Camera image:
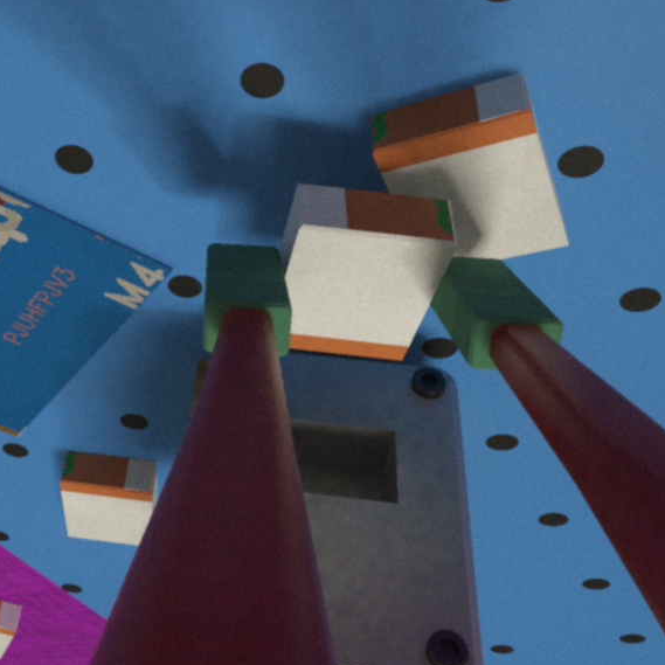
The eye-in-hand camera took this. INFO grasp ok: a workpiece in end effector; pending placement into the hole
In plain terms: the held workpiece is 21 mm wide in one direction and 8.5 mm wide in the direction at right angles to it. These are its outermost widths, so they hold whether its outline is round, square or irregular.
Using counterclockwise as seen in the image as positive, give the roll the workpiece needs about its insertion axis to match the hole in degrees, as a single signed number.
-3
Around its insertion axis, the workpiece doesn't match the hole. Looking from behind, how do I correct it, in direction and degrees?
Clockwise by 3°
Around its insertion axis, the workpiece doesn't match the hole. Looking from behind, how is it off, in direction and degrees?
Counter-clockwise by 3°
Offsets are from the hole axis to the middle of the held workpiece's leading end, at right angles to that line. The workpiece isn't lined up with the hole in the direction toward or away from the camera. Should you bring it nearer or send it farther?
Nearer
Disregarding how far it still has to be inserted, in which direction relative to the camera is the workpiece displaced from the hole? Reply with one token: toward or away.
away
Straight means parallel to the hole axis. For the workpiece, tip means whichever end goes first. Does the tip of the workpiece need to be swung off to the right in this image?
Yes.
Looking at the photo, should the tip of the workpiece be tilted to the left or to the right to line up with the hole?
To the right.
